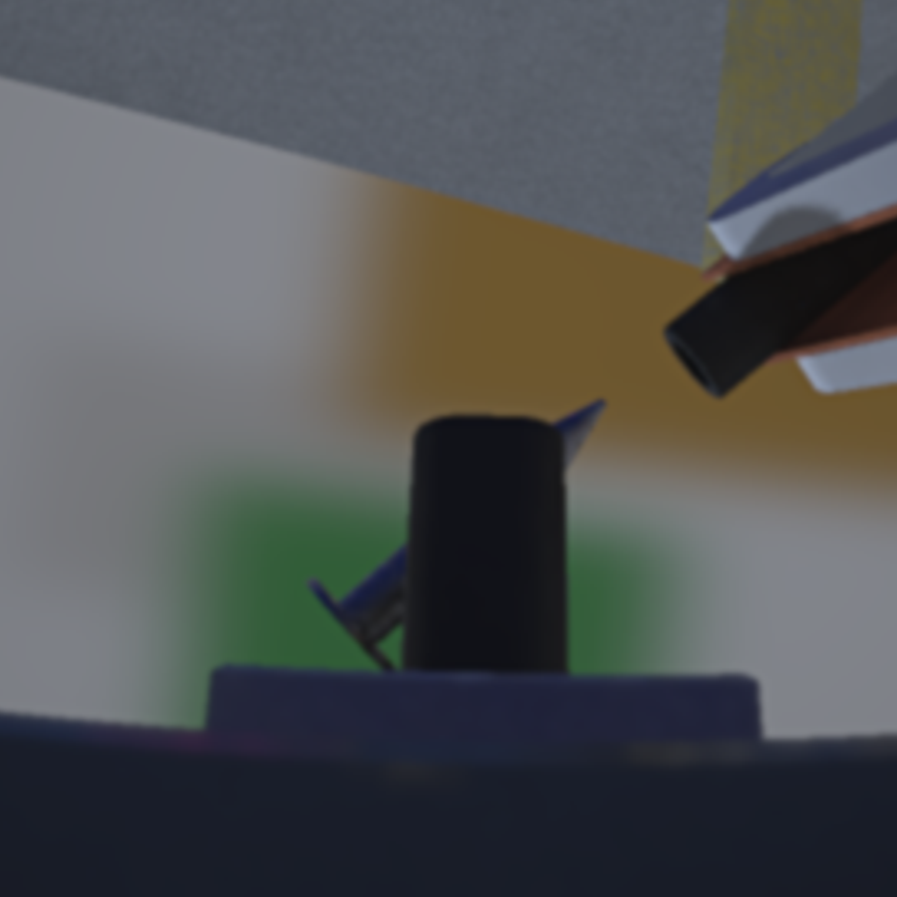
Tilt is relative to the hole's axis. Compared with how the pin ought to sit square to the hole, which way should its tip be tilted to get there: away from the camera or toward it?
Toward it
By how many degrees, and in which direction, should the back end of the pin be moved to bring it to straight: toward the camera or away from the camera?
8°, away from the camera
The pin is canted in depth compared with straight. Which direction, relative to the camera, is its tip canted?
Away from the camera
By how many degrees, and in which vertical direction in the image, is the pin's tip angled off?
4° up
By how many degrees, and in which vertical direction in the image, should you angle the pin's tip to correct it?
4° down
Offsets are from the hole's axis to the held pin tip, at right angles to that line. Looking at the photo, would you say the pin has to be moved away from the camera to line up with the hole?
Yes
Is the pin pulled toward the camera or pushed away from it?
pulled
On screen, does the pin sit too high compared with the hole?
Yes
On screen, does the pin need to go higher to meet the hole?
No
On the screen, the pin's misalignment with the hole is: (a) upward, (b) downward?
(a) upward
